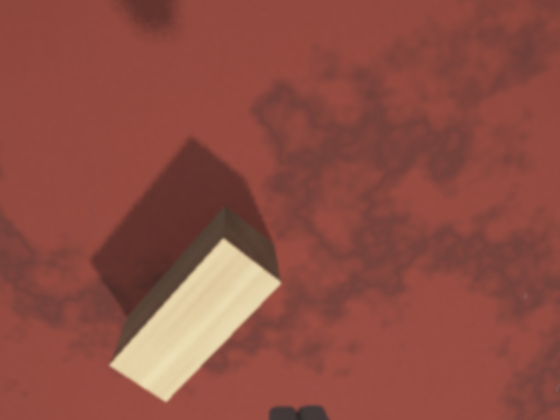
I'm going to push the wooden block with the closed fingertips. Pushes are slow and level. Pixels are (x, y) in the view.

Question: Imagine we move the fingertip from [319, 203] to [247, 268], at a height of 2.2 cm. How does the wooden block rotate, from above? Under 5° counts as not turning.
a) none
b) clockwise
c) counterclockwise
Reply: a
